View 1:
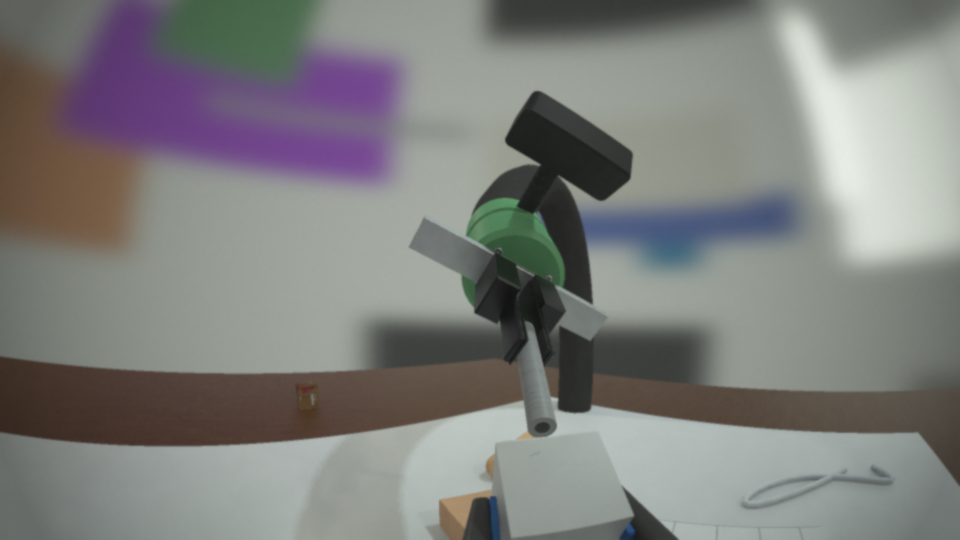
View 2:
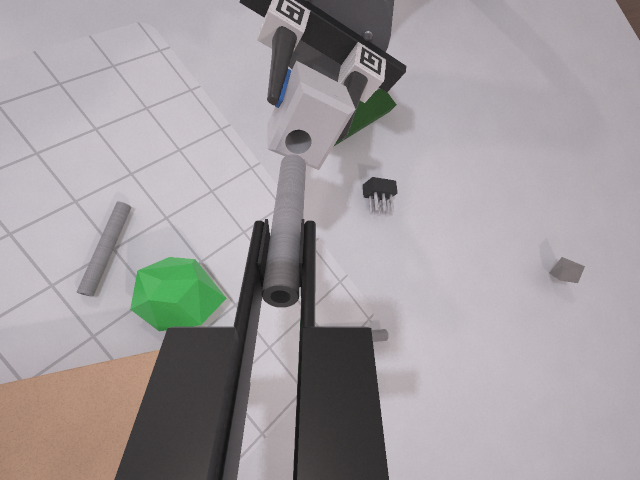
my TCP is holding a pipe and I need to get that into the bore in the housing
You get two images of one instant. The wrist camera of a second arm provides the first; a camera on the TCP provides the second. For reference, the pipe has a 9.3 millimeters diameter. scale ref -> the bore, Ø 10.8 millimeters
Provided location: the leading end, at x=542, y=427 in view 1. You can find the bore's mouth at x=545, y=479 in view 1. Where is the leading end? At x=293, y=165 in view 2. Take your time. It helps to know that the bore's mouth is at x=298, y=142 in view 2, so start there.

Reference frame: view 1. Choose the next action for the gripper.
Tilt the pipe's tail end 4° left and 4° closer to the camera, pivoting on its leading end. Move the pipe 3 mm left and 1 mm closer to the camera. Then guide it straight in.
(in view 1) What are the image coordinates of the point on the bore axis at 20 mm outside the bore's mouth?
x=531, y=427
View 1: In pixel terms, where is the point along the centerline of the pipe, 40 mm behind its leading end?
x=529, y=356
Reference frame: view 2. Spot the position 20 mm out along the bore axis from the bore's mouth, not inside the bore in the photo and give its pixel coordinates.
x=301, y=168
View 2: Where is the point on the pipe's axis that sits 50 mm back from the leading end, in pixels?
x=283, y=265
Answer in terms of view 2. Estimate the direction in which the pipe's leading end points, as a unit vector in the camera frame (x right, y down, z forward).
[0.00, -0.68, 0.73]
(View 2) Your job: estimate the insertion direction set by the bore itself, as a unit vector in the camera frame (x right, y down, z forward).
[-0.11, -0.68, 0.73]
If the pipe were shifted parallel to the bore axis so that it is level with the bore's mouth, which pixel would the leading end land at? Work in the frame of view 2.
x=290, y=139
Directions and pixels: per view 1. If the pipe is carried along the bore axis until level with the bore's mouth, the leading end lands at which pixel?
x=557, y=478
